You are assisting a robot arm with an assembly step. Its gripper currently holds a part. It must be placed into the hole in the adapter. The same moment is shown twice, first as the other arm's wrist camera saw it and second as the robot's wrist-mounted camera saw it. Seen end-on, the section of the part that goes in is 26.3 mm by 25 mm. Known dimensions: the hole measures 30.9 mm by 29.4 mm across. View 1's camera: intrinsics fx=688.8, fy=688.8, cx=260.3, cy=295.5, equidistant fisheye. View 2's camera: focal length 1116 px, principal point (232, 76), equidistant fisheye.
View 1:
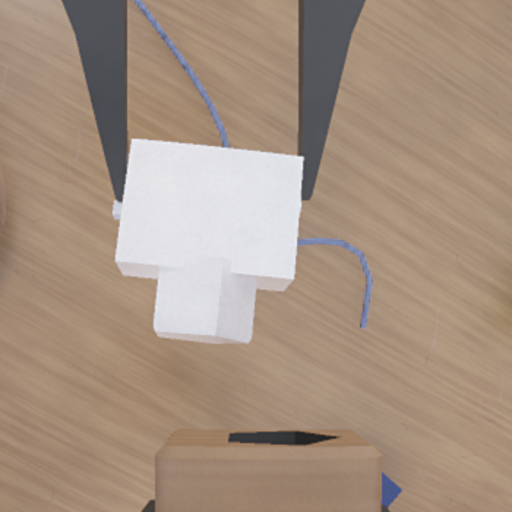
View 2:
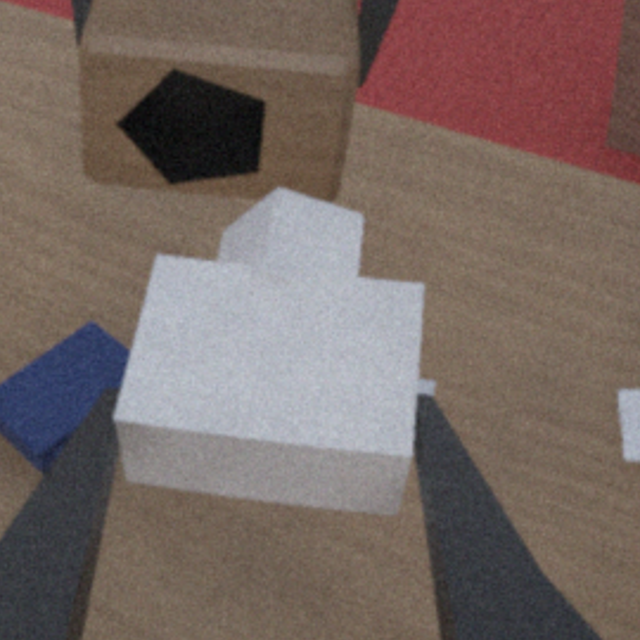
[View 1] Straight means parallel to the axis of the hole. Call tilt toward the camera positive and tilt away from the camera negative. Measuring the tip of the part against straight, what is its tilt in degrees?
+4.2°

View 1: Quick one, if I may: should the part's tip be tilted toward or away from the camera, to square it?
Away

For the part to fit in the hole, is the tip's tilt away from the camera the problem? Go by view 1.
No

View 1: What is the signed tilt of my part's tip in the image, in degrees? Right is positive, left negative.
-4.7°

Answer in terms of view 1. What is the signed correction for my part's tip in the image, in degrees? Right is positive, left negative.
4.7°

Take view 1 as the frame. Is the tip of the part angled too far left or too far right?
Too far left

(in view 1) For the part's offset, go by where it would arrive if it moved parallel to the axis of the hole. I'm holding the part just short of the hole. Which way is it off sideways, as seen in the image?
Left.
